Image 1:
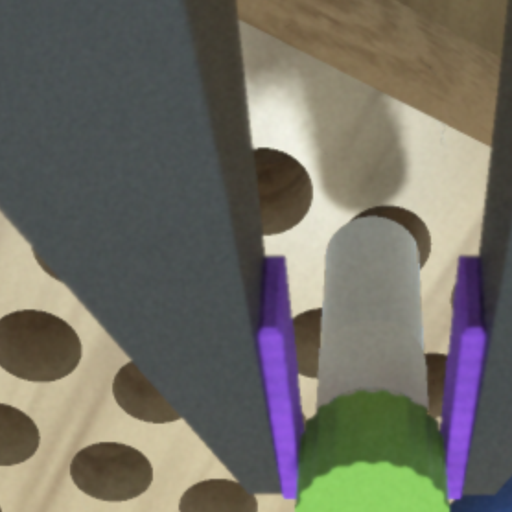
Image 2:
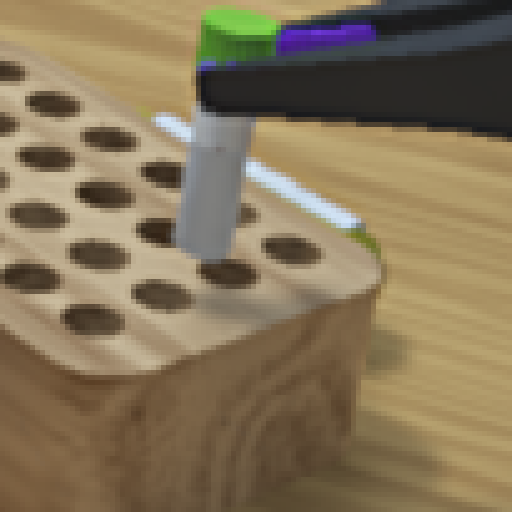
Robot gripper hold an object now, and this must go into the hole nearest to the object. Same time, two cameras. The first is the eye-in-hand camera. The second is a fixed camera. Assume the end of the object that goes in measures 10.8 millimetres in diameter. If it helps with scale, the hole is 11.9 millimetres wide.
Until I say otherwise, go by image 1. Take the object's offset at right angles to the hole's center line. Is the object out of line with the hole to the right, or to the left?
left
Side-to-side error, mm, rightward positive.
-1.6 mm
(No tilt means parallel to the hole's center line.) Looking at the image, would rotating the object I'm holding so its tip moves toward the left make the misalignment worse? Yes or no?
No
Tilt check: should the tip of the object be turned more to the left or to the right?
left
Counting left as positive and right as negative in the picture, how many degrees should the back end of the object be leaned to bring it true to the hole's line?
-5°
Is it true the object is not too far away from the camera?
Yes
